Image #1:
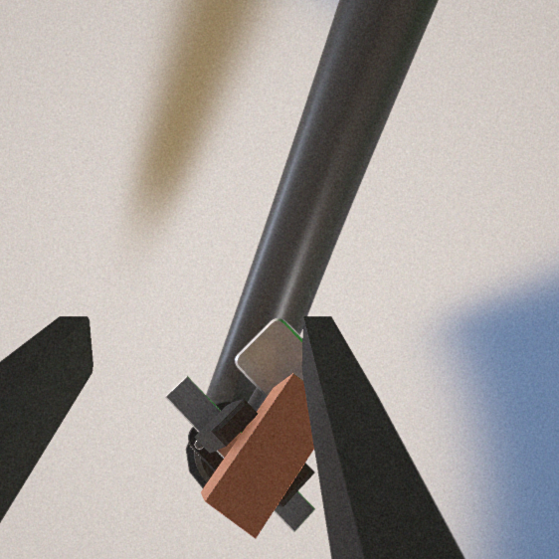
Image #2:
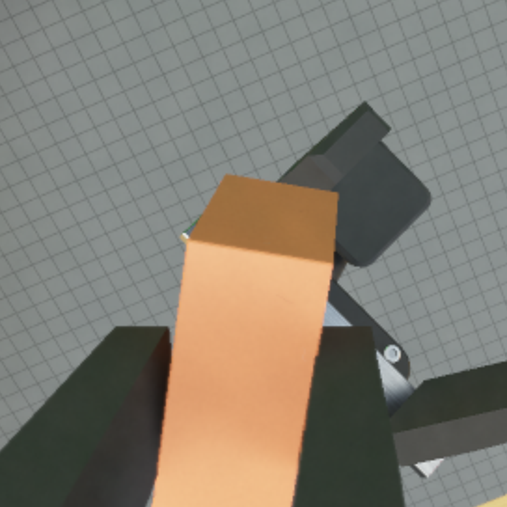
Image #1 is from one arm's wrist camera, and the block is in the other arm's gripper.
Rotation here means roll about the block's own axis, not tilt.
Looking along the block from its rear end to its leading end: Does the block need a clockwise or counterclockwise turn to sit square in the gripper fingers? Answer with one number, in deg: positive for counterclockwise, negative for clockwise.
10
